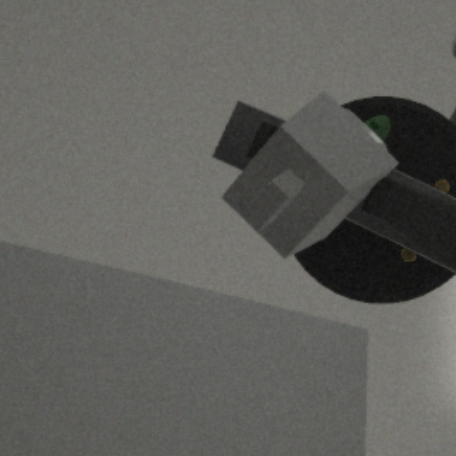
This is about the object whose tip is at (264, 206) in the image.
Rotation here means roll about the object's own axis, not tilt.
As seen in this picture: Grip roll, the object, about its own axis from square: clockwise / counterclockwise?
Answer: Clockwise
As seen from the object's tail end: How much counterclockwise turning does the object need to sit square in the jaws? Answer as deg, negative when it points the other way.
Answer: -21.4
